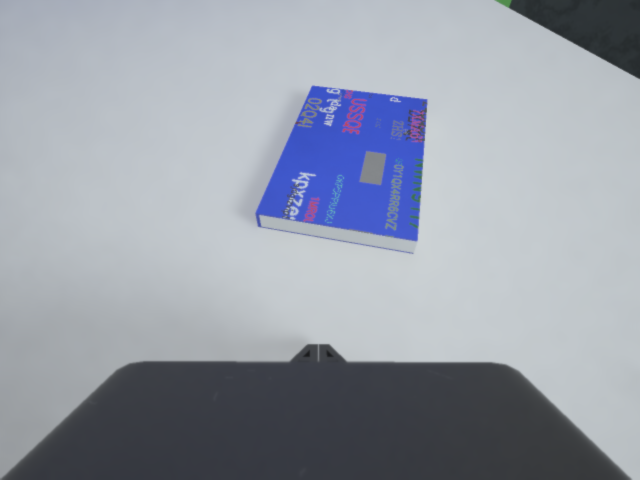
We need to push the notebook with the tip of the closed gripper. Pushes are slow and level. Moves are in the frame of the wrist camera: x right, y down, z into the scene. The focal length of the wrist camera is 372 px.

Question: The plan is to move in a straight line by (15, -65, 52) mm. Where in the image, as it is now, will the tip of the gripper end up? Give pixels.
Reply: (346, 200)

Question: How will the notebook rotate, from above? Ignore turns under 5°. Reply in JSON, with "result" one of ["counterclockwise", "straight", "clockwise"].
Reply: {"result": "straight"}

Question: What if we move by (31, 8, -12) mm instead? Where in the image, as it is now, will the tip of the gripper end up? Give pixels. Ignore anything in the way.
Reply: (401, 383)

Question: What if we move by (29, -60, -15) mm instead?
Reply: (397, 195)
